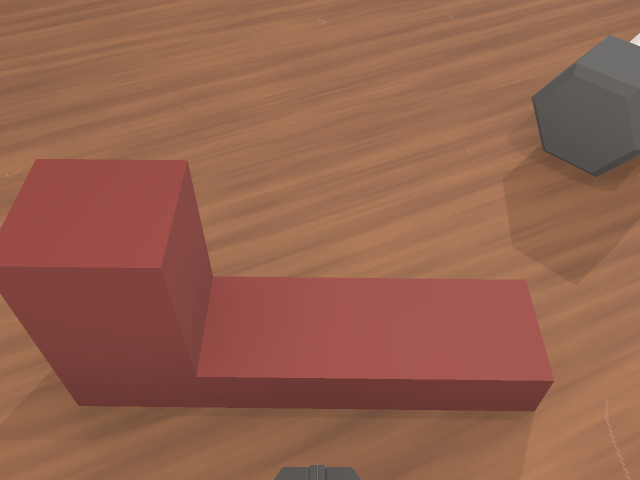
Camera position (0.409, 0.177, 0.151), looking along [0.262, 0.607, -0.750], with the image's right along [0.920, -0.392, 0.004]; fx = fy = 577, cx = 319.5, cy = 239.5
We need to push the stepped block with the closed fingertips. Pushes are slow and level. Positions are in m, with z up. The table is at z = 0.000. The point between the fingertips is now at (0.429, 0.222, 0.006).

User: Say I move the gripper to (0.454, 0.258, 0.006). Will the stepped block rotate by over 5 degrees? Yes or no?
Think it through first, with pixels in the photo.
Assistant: The push goes from (317, 479) to (348, 330).
In the photo, it goes mostly up.
The center of mass is at (236, 315). Projected to the push's height, it's at (242, 345).
The push's line passes right of the center of mass.
Pushing up, right of the center of mass, turns it counterclockwise.
Answer: Yes
